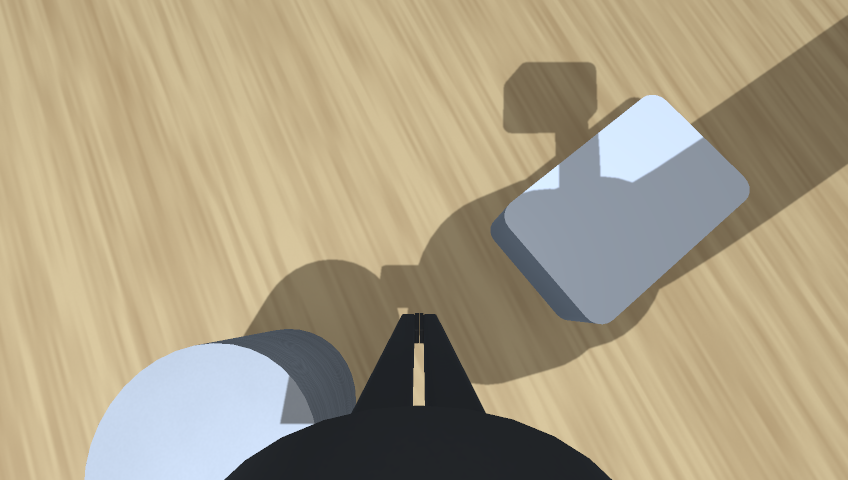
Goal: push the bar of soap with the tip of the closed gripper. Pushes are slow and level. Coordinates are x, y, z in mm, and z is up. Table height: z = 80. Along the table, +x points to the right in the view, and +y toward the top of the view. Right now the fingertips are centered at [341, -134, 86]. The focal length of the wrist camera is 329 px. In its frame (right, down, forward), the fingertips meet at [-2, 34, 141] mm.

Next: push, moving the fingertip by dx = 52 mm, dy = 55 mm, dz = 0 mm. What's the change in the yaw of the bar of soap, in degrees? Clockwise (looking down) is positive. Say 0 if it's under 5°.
19
